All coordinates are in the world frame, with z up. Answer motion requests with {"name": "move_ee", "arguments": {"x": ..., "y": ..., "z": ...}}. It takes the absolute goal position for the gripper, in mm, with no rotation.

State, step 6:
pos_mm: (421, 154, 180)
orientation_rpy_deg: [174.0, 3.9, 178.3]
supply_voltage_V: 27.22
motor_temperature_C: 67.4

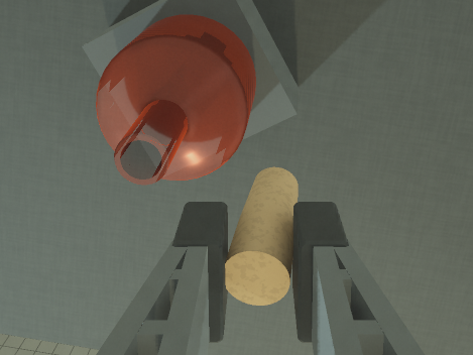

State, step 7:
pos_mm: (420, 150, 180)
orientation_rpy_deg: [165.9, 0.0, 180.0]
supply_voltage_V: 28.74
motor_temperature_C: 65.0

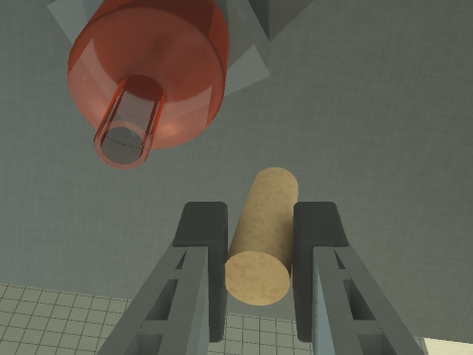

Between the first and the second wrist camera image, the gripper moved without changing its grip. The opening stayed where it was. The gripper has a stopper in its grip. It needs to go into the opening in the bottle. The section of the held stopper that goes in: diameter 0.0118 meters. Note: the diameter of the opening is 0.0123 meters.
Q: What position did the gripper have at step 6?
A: (421, 154, 180)
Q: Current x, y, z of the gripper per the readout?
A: (420, 150, 180)
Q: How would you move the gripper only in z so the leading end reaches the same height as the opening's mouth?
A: {"name": "move_ee", "arguments": {"x": 420, "y": 150, "z": 141}}
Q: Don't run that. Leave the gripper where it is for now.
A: {"name": "move_ee", "arguments": {"x": 420, "y": 150, "z": 180}}
